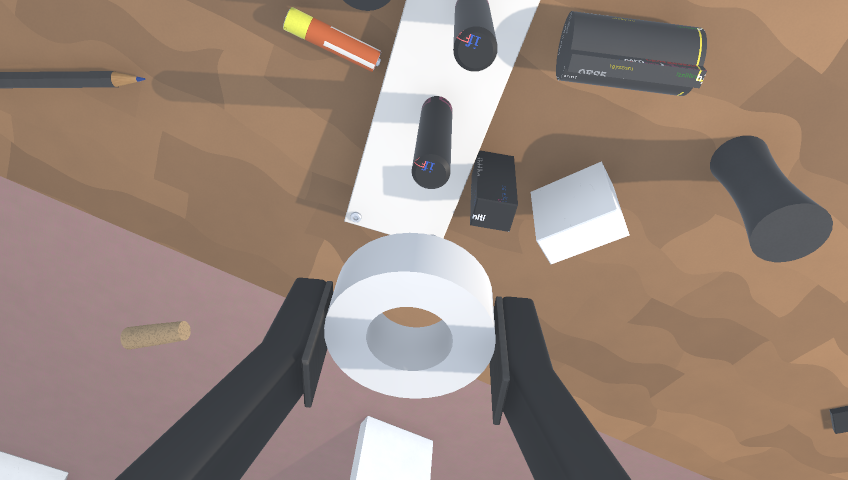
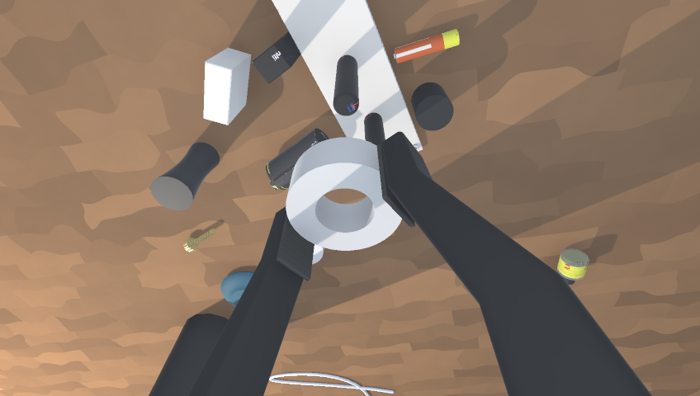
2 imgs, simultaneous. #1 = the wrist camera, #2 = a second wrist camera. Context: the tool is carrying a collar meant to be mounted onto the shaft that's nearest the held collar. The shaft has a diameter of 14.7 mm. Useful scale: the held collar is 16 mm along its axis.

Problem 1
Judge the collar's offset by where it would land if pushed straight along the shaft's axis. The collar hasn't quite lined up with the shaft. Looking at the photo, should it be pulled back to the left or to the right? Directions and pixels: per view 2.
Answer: It should be pulled back to the left.
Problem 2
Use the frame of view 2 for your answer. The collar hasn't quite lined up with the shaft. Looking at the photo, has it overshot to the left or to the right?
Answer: It has overshot to the right.
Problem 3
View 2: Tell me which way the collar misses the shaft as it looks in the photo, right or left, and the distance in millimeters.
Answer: Right, 1 millimeter
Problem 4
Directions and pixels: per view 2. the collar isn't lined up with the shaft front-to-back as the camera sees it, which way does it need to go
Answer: back, away from the camera
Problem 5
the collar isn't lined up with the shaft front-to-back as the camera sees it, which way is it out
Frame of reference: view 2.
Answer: forward, toward the camera
